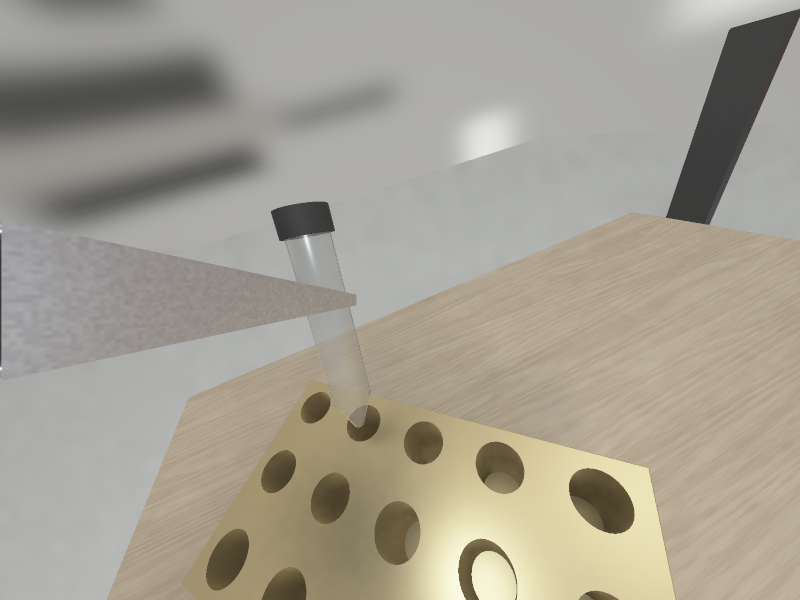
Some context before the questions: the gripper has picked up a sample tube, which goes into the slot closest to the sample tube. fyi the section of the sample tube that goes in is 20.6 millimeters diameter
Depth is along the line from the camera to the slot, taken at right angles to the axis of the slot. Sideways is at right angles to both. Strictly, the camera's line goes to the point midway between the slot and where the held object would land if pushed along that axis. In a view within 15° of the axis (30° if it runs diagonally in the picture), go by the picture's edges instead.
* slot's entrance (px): (363, 422)
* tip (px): (359, 424)
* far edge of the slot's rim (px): (353, 411)
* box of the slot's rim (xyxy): [347, 405, 380, 441]
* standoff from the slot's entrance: 10.3 mm
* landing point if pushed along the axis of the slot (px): (366, 431)

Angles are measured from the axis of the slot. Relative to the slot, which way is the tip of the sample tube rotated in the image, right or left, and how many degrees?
Left, 21 degrees

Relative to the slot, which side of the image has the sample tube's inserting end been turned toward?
Left

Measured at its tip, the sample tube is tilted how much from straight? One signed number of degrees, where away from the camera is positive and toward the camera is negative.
-18°

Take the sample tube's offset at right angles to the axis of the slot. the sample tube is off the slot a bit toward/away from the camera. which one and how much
toward, 5.4 mm
